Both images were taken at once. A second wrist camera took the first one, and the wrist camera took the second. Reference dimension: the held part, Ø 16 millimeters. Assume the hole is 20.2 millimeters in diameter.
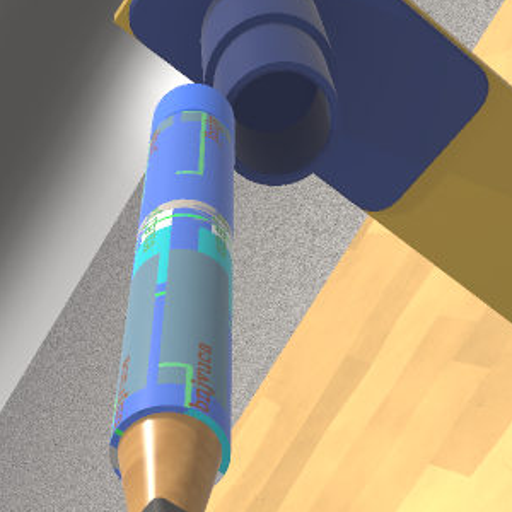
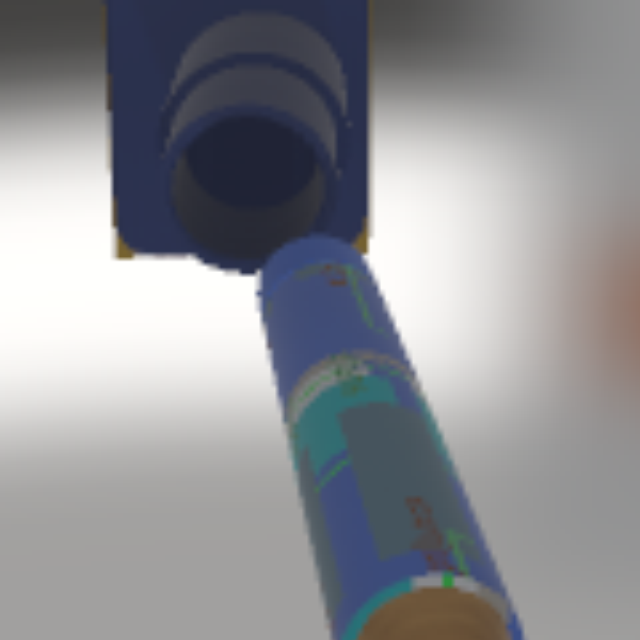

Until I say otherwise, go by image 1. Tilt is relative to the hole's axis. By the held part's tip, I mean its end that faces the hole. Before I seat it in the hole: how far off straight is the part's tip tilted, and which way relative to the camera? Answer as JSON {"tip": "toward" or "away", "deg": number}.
{"tip": "toward", "deg": 4}
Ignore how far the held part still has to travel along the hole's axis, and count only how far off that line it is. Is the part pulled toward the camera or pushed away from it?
pulled
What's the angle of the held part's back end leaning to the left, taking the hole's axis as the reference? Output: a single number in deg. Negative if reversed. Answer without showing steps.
3
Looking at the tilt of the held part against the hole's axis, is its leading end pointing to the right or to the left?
right
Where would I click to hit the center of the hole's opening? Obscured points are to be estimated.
[279, 125]
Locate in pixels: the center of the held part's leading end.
[193, 122]
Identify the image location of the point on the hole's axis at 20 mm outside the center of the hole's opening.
[287, 163]
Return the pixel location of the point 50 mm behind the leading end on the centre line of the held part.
[184, 251]
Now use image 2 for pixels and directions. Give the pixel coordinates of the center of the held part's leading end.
[315, 289]
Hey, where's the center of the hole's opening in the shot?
[247, 190]
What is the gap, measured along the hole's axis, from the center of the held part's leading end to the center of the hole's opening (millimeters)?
0.8 mm
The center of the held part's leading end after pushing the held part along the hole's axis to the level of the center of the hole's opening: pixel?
[315, 287]
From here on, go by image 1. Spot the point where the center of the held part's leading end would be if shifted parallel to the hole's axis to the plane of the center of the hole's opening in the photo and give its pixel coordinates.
[193, 120]
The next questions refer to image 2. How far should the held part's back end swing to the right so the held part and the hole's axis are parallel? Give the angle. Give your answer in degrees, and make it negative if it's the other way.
-5
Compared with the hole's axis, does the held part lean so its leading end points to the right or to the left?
left
